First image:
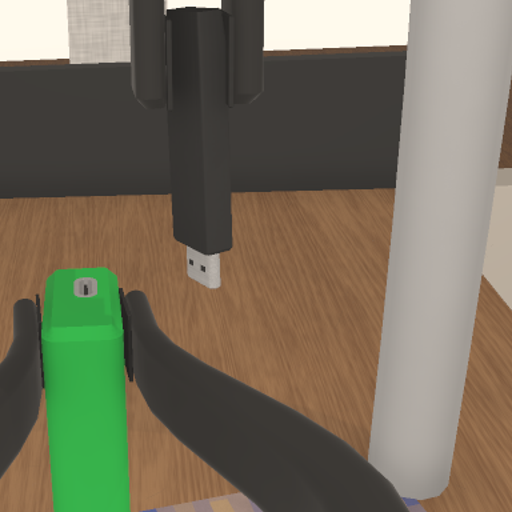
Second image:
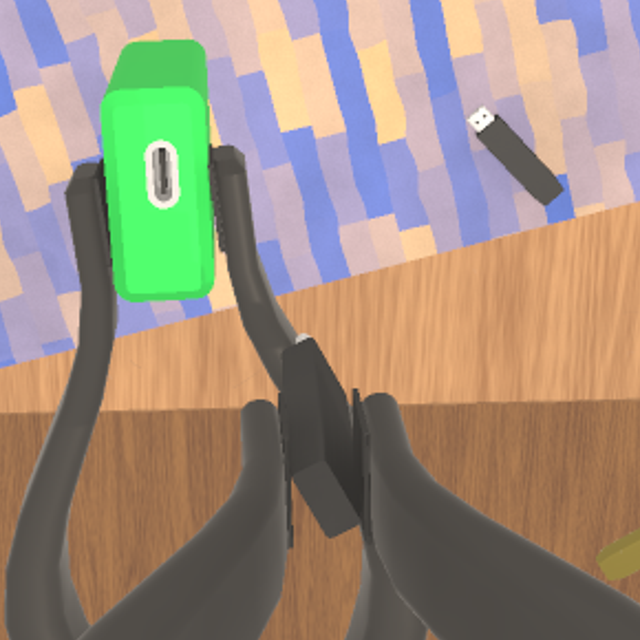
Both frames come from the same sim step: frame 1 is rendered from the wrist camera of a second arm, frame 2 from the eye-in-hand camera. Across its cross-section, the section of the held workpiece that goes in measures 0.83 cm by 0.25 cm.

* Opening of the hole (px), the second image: (162, 174)
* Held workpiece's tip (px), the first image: (203, 281)
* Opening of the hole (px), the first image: (85, 287)
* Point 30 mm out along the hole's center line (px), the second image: (154, 229)
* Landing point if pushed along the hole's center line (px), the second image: (307, 330)
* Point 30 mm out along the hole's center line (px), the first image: (78, 149)
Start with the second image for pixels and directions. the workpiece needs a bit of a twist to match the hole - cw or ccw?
cw
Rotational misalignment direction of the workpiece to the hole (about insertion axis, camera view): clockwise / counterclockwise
counterclockwise
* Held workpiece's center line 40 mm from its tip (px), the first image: (194, 55)
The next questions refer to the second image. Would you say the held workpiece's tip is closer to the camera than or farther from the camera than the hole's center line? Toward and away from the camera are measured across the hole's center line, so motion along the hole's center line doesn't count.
Farther
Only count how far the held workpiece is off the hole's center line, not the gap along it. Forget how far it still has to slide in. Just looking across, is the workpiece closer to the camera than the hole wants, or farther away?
farther away
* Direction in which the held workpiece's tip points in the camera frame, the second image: [-0.03, -0.31, 0.95]
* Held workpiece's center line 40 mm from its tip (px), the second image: (323, 473)
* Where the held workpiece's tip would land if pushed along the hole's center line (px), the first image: (204, 339)
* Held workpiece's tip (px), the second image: (312, 356)
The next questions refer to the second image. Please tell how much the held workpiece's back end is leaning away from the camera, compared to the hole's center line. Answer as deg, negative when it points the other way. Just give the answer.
0
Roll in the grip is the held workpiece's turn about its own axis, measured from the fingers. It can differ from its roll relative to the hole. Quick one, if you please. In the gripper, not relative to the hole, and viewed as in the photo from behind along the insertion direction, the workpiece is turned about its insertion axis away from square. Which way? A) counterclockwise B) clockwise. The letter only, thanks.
A
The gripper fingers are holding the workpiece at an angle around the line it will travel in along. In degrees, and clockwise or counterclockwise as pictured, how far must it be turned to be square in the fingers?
26 degrees, clockwise
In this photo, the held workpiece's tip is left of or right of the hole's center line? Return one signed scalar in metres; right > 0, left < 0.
0.0214
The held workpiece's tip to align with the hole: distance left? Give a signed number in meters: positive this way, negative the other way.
0.0214
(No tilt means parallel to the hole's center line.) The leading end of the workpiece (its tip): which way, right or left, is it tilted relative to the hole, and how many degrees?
Right, 2°
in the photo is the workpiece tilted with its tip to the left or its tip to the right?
right
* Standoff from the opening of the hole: 0.0114 m
